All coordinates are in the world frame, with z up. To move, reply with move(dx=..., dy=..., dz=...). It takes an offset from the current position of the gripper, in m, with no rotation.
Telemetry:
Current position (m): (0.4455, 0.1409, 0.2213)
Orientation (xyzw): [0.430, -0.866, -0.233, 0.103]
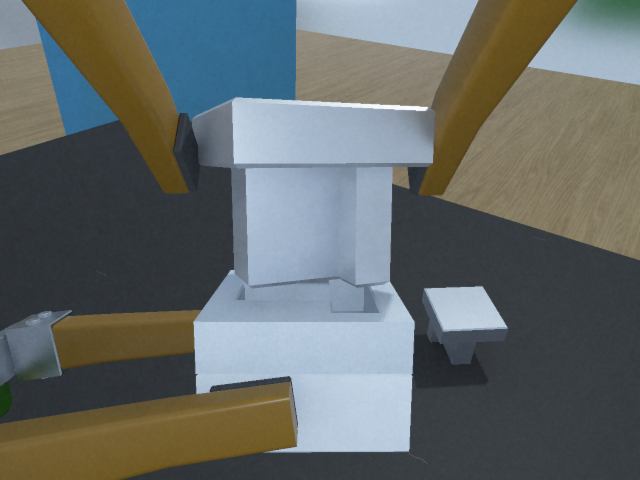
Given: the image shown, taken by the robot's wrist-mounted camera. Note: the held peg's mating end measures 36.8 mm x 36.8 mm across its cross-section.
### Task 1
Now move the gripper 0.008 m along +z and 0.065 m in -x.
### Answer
move(dx=-0.0650, dy=0.0000, dz=0.0080)
